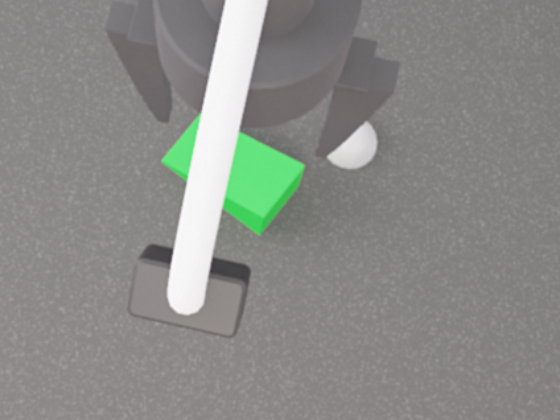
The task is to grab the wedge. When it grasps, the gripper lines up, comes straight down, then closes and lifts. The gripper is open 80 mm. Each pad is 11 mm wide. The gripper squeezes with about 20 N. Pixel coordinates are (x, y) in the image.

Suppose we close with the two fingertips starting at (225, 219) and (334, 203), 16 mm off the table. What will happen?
It slips out as the fingers close.
